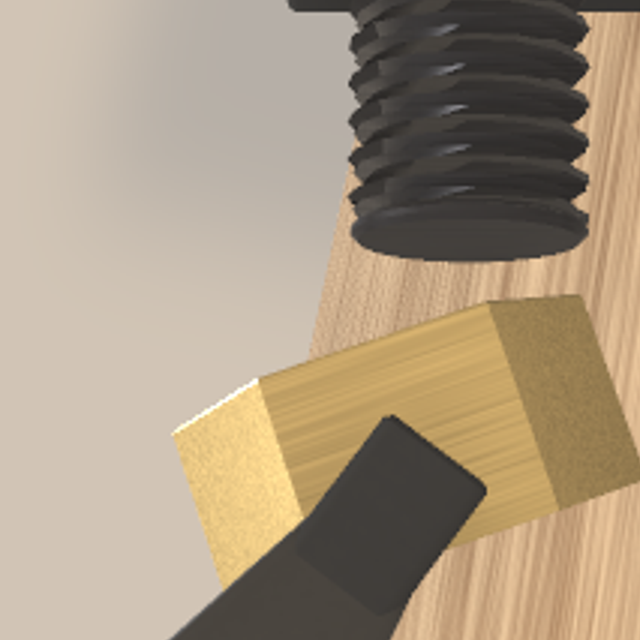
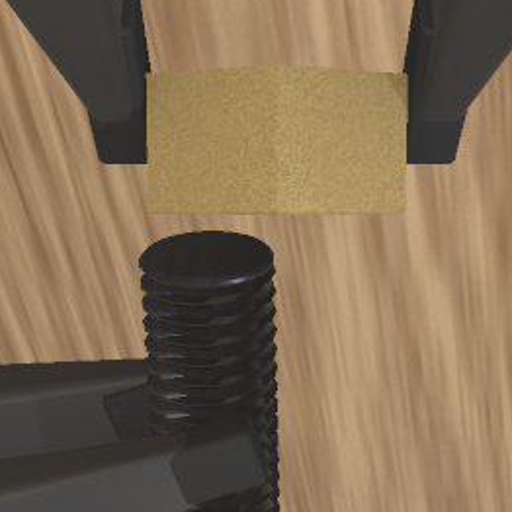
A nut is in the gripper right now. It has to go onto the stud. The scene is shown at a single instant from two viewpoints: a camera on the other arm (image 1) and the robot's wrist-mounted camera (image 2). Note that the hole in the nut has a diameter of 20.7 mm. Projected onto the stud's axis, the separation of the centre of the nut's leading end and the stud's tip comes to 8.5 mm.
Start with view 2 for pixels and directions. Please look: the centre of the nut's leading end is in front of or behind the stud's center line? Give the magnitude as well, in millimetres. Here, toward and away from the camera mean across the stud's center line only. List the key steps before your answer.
View 2: leading end at (276, 213), stud at (206, 253)
View 1: leading end at (377, 361), stud at (469, 242)
Let g be the gap along the axis, d the offset away from view 2's camera, and s the offset to the right in view 2
s ≈ 9.8 mm
In view 2 it looks 4.8 mm out along the axis: 0.93 g + 0.37 d - 0.01 s = 4.8
In view 1 it looks -7.8 mm across the axis (right is positive): 1.0 d + 0.02 s = -7.8
Solving: g = 8.4 mm, d = -8.0 mm
Answer: 8.0 mm in front
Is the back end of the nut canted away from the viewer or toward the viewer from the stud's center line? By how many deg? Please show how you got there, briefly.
If it were straight, the nut would be seen about 70° from end-on
It's seen about 90° from end-on
Its back end leans 90 - 70 = 20° away from the viewer, so its leading end points toward the viewer
Answer: 20° away
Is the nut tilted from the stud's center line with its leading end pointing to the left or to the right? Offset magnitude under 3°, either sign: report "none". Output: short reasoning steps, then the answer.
Leading end at (276, 213)
10 mm back along its center line: (276, 136)
If it were straight, that would be at (275, 139)
The difference has a component of 2.3 px to the right
At about 7.68 px/mm, that's 2.3 / 7.68 = 0.3 mm
Its back end leans asin(0.3 / 10) = 2° that way, so its leading end points to the left
Answer: none
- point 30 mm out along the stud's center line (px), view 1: (469, 619)
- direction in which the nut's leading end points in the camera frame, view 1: [-0.33, -0.94, 0.12]
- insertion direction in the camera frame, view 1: [0.00, -0.99, 0.15]
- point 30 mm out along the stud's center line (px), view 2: (196, 37)
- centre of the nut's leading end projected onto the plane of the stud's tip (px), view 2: (277, 272)
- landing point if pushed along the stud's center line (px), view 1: (378, 264)
